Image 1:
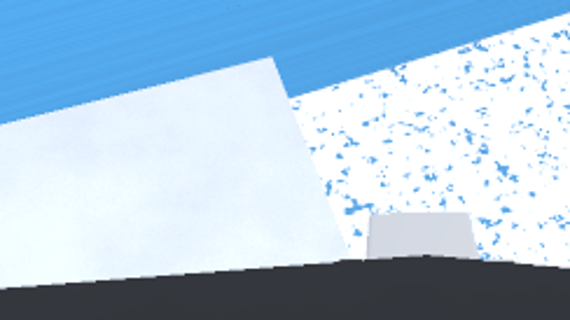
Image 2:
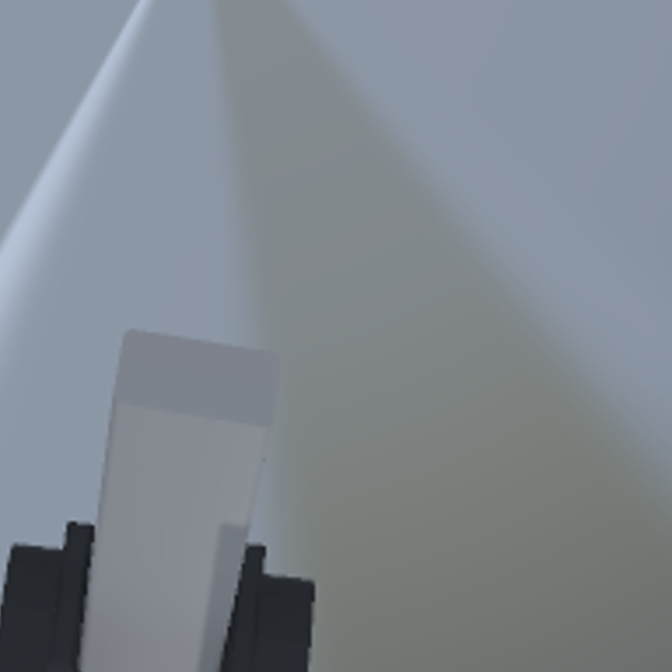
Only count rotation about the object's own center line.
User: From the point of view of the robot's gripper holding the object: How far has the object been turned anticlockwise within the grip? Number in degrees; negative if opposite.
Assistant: 2

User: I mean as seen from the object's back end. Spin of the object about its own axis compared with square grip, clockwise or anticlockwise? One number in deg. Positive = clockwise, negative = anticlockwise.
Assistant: -2

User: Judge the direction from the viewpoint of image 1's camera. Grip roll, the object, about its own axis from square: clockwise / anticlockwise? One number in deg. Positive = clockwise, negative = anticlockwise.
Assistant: -2
